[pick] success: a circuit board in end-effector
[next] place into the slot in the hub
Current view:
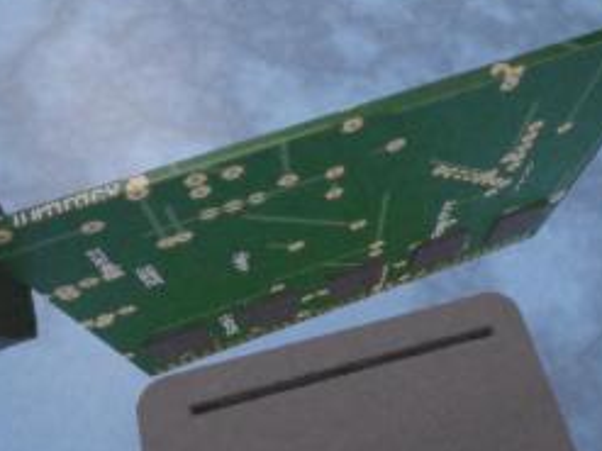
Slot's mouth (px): (346, 369)
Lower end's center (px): (351, 299)
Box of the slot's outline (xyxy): [193, 326, 490, 414]
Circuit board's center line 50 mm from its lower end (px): (365, 169)
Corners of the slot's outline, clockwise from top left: (193, 405), (487, 326), (490, 335), (195, 414)
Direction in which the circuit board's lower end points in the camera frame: [-0.05, 0.37, 0.93]
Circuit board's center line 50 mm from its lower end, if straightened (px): (352, 140)

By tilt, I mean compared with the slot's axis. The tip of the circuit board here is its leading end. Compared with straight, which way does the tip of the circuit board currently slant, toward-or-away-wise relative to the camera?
Away from the camera

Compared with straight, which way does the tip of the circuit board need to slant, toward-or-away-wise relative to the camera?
Toward the camera

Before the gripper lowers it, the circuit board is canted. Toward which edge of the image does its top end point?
Right

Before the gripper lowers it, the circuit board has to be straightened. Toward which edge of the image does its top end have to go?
Left

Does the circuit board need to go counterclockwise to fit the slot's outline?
No

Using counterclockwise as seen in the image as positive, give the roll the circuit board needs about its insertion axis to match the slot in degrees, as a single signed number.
-6
